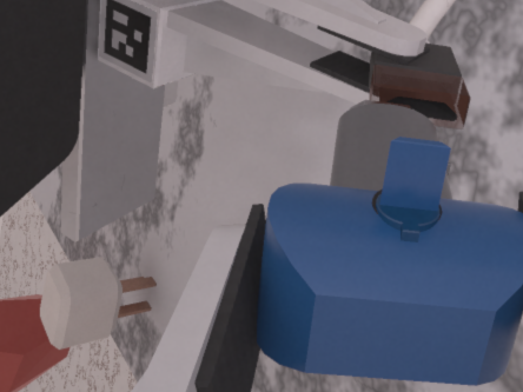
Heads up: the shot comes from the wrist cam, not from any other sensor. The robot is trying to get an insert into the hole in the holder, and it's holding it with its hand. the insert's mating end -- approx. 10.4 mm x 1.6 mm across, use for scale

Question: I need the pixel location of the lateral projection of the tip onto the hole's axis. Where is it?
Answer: [421, 113]
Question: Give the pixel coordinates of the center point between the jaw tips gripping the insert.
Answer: [394, 237]
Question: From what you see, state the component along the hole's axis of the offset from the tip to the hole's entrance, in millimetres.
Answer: 2
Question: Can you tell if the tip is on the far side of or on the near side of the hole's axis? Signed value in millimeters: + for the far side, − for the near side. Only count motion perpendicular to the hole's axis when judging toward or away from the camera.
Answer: -2
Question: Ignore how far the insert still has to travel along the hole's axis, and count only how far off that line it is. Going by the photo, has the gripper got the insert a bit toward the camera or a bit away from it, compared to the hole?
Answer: A bit toward the camera, 2 mm.
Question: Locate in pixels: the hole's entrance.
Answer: [419, 108]
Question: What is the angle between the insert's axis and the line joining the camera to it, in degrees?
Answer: 24
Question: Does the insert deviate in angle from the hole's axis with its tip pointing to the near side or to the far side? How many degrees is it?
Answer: 1° to the far side
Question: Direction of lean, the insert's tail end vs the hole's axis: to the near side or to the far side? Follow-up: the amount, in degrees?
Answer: 1° to the near side
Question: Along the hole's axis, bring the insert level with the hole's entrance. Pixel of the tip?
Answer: [386, 101]
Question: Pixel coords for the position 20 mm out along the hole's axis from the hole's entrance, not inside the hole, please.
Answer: [433, 183]
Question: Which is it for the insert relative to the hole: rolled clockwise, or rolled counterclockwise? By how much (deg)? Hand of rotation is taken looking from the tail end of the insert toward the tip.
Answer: 0°
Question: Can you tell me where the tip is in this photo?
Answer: [386, 107]
